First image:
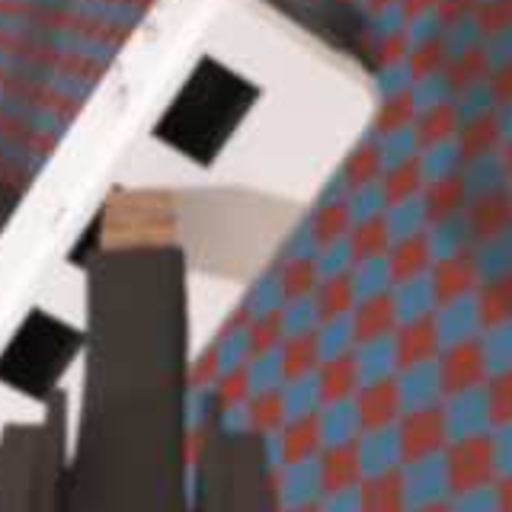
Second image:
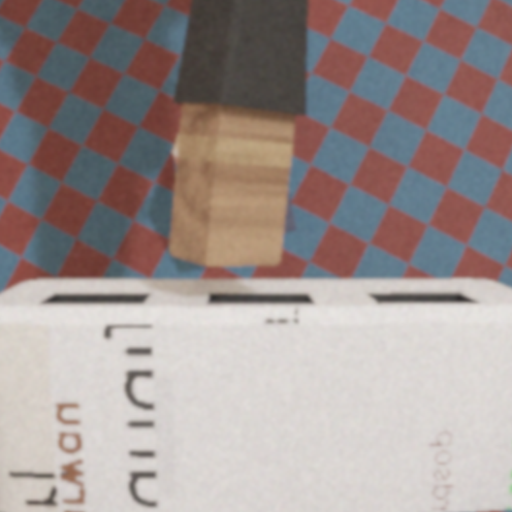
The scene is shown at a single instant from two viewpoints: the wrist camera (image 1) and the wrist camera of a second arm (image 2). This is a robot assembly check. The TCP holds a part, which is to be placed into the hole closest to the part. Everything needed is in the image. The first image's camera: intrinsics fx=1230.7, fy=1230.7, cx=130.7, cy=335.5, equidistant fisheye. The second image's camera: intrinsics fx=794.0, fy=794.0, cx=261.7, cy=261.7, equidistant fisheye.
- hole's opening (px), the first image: [118, 238]
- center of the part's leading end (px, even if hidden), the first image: [141, 227]
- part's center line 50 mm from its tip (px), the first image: [134, 412]
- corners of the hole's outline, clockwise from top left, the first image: [115, 183], [173, 217], [121, 291], [64, 259]
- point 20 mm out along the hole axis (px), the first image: [126, 293]
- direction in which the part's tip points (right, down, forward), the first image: [0.02, -0.51, 0.86]
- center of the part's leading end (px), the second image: [224, 260]
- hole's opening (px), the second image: [260, 298]
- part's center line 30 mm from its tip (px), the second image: [244, 60]
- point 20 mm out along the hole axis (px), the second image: [260, 165]
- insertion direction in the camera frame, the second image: [0.00, 0.99, 0.10]
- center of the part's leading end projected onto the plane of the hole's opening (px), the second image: [224, 298]
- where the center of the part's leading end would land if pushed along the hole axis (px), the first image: [138, 212]
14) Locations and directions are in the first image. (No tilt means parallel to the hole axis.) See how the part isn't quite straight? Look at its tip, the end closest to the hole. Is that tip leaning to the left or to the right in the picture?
Right
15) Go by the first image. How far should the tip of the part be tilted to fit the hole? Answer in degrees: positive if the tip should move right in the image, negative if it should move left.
-6°
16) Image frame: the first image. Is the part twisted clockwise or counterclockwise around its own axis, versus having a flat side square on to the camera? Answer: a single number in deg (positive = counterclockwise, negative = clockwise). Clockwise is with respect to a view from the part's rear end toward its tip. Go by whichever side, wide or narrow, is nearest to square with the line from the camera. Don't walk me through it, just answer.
6
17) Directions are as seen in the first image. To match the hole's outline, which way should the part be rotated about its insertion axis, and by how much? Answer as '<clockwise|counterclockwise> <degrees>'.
clockwise 38
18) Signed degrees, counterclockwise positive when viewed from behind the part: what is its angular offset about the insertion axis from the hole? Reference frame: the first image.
+38
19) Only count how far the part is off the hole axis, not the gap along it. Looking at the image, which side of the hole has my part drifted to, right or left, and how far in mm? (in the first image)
Right, 4 mm
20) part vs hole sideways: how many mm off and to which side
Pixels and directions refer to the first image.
4 mm, right
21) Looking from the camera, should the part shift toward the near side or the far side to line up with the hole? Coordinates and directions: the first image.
Far side
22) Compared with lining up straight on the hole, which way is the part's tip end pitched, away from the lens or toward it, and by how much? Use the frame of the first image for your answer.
Toward the lens, 2°
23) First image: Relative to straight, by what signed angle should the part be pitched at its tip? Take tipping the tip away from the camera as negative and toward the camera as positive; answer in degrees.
-2°
